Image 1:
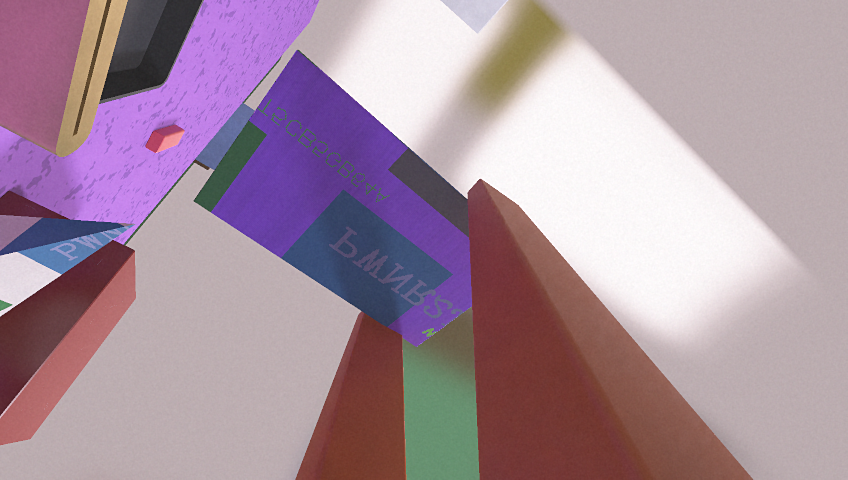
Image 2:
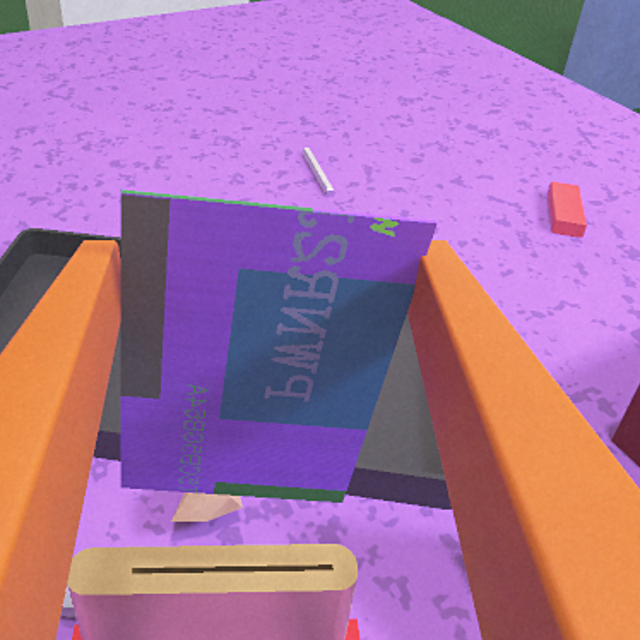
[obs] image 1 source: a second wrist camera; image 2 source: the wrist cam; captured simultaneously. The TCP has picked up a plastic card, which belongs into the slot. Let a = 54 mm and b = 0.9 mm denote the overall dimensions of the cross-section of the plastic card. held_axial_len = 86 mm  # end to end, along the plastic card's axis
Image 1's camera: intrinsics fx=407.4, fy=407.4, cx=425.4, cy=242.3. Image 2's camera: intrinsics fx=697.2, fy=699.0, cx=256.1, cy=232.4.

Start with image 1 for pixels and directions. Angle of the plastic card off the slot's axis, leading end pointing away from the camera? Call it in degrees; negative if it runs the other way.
-1

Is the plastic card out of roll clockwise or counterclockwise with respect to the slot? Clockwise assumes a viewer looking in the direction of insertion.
clockwise

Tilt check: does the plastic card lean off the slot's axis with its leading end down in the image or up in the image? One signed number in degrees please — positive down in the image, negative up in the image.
-6
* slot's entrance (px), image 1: (97, 44)
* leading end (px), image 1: (239, 133)
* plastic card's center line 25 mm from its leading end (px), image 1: (320, 193)
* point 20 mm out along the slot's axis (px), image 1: (185, 99)
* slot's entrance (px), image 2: (233, 569)
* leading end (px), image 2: (232, 494)
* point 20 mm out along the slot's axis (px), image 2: (233, 527)
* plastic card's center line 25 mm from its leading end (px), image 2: (243, 430)
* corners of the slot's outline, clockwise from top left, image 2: (134, 567), (330, 564), (330, 570), (134, 573)
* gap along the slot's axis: 34.2 mm
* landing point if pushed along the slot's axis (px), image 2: (232, 569)
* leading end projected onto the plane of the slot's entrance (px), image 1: (97, 44)
